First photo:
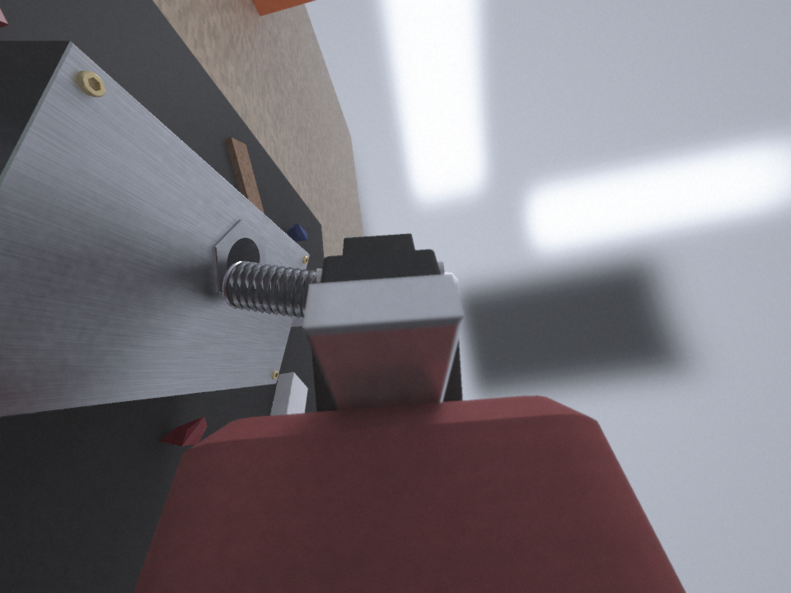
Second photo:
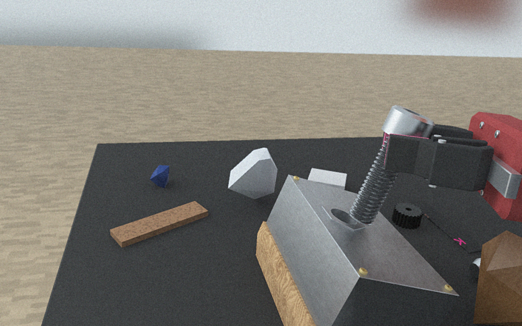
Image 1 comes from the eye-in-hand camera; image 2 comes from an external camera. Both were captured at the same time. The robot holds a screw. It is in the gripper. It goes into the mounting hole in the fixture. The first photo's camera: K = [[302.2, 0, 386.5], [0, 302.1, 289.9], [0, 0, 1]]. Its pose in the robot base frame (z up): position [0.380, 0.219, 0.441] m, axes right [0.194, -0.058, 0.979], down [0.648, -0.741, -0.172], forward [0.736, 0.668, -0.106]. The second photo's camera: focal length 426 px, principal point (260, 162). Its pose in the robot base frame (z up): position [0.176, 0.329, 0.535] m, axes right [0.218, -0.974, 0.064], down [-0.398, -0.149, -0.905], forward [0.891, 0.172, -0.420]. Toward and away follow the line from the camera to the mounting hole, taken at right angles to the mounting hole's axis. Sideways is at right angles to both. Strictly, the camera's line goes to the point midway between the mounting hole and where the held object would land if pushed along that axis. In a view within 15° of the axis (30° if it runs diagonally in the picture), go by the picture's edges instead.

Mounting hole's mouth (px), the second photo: (343, 216)
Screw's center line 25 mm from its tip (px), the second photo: (374, 189)
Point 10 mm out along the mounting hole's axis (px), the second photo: (349, 205)
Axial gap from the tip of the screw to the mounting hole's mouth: 3 mm

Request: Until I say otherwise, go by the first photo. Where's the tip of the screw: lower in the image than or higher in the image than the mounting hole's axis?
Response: Lower

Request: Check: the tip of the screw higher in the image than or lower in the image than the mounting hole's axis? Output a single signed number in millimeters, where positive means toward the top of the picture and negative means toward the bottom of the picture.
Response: -9
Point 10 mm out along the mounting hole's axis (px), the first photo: (265, 265)
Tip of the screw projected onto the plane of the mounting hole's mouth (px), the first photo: (230, 283)
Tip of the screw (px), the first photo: (238, 284)
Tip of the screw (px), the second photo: (359, 218)
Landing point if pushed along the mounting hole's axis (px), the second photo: (357, 222)

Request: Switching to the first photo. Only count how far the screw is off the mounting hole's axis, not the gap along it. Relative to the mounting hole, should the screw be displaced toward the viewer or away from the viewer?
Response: Away from the viewer

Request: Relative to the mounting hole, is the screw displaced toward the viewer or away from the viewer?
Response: Toward the viewer
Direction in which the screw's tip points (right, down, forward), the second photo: [-0.36, 0.88, 0.31]
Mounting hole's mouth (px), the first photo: (244, 262)
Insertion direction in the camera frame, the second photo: [-0.38, 0.87, 0.31]
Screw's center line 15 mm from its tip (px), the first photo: (271, 289)
